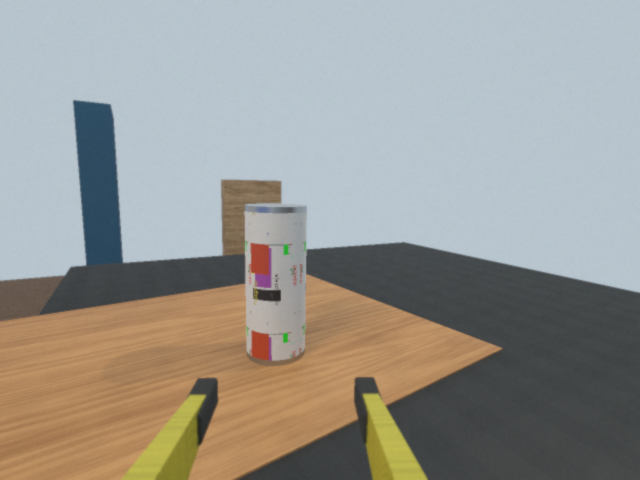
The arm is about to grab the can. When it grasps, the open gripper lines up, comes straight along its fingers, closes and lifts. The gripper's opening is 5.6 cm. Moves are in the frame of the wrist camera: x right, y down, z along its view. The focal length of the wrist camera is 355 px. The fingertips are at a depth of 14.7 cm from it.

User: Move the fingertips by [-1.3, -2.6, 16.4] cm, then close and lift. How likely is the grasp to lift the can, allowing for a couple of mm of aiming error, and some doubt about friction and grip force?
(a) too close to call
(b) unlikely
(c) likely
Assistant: b
